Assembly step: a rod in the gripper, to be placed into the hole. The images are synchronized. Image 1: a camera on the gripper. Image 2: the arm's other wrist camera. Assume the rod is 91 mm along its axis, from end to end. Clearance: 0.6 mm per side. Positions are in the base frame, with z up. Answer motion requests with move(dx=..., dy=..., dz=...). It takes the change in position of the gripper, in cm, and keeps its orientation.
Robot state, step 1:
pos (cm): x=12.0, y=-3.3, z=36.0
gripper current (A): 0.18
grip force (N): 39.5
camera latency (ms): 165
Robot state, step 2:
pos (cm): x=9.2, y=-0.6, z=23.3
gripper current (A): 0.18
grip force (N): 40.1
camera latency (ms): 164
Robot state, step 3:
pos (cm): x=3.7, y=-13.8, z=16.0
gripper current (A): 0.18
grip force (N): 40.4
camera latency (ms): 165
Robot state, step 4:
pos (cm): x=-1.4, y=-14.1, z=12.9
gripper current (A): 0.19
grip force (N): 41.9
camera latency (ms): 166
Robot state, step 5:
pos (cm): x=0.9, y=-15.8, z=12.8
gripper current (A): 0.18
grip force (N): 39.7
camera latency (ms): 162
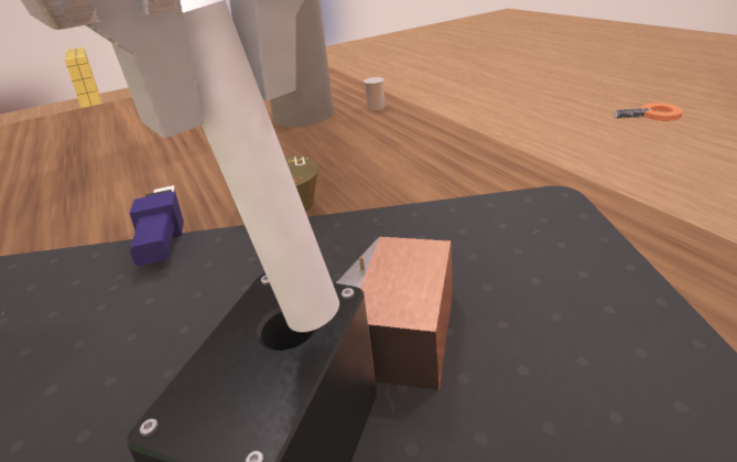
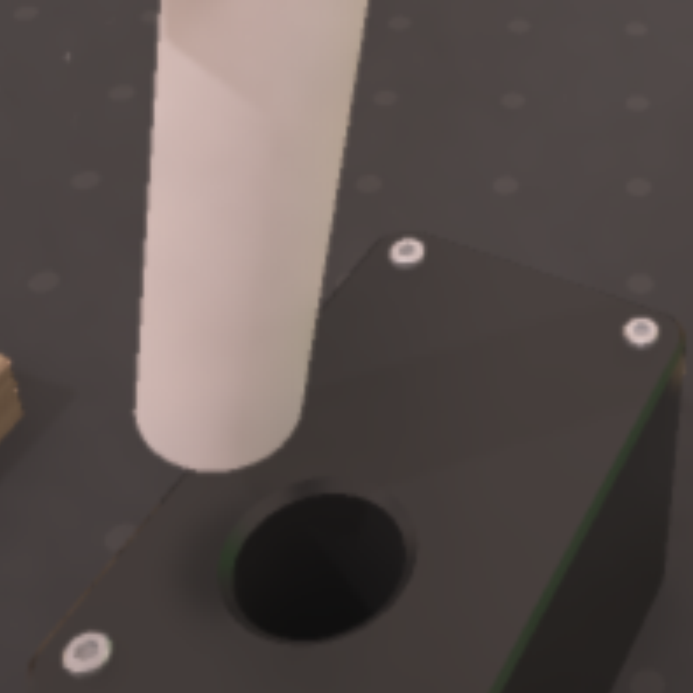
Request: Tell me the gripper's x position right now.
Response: 0.9
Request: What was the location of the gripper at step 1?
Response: x=12.0, y=-3.3, z=36.0
